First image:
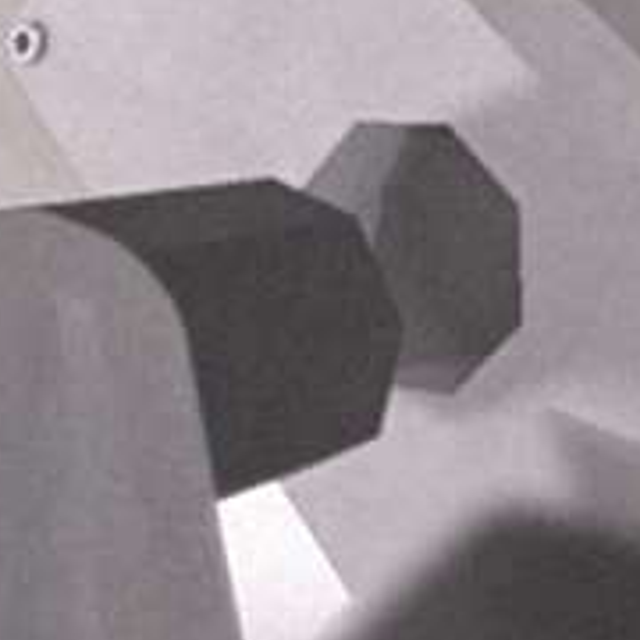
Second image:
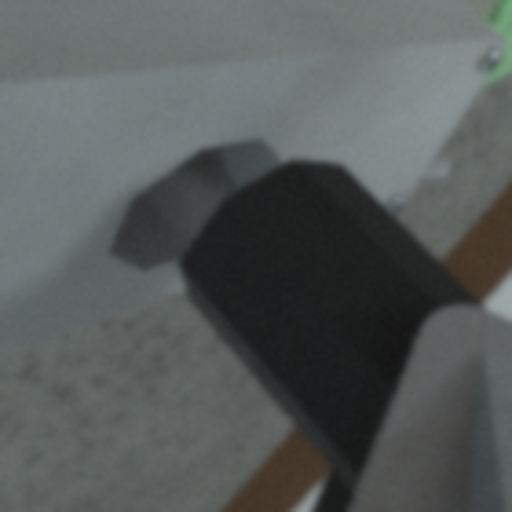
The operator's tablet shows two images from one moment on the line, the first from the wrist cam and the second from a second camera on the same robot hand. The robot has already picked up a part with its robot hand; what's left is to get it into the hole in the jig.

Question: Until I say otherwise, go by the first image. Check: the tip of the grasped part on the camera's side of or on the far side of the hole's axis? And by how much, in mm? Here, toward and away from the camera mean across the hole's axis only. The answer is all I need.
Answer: far side, 6.4 mm
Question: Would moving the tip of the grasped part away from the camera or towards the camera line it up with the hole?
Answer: towards
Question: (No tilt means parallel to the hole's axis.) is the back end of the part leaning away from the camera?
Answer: yes
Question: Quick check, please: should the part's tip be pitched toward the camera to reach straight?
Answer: No
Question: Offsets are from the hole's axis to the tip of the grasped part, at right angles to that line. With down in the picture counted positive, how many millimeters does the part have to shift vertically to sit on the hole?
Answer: -4.9 mm
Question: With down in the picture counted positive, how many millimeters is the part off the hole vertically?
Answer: 4.9 mm
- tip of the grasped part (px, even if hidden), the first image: (291, 320)
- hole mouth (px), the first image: (401, 253)
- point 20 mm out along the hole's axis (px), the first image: (285, 268)
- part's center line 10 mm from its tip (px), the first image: (224, 337)
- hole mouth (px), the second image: (202, 204)
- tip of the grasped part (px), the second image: (263, 226)
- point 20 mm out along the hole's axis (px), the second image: (277, 297)
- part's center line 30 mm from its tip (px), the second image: (396, 370)
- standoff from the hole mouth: 12.1 mm
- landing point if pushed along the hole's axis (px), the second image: (216, 169)
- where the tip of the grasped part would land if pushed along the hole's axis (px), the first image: (360, 308)
